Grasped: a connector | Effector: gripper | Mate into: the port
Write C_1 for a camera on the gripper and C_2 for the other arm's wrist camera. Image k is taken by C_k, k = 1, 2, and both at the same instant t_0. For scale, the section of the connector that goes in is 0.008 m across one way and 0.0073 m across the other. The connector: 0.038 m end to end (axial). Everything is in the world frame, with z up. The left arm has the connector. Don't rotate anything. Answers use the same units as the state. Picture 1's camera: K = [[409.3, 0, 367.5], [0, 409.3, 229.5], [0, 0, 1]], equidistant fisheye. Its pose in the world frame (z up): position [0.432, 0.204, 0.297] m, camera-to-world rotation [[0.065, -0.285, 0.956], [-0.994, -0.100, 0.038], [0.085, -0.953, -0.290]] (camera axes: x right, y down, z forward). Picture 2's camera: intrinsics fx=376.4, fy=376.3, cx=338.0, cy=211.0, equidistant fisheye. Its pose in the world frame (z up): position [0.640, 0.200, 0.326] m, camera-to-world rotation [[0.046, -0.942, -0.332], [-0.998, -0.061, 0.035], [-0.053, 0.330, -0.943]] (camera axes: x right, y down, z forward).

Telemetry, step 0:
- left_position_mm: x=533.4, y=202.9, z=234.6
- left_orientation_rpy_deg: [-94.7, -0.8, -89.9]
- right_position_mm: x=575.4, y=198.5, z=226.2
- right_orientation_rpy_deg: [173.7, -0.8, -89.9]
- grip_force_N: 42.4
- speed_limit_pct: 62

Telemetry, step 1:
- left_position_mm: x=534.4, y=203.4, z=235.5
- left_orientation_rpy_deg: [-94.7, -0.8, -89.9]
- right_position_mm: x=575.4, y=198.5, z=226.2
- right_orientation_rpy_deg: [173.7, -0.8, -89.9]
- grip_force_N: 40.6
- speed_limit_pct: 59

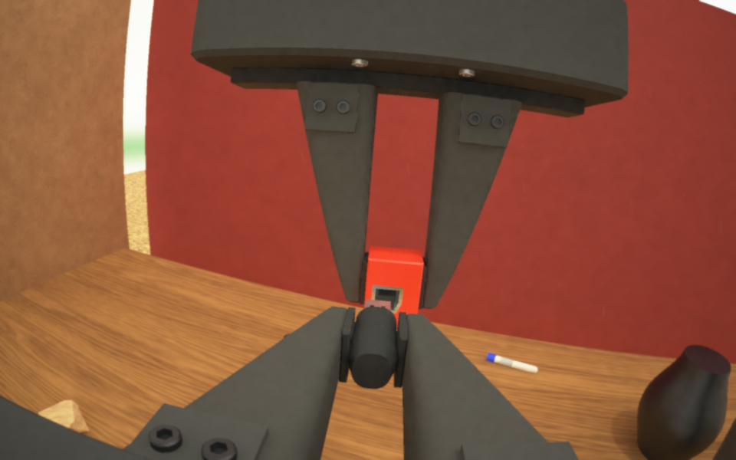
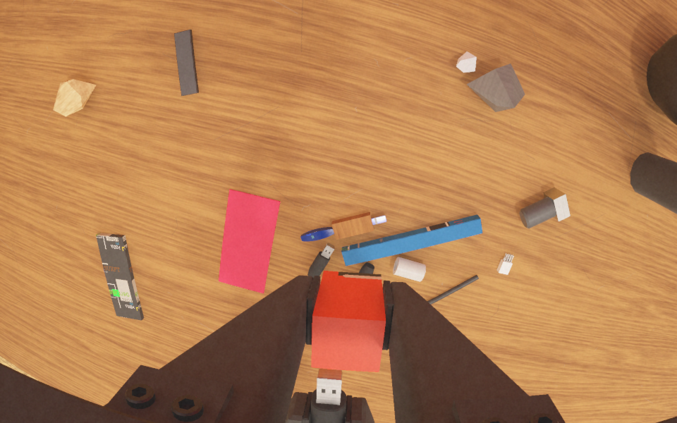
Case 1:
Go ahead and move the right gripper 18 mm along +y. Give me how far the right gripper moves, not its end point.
x=0.0, y=18.0, z=0.0
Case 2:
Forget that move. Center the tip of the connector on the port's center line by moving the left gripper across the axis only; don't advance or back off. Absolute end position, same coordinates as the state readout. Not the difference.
x=534.4, y=200.4, z=234.9
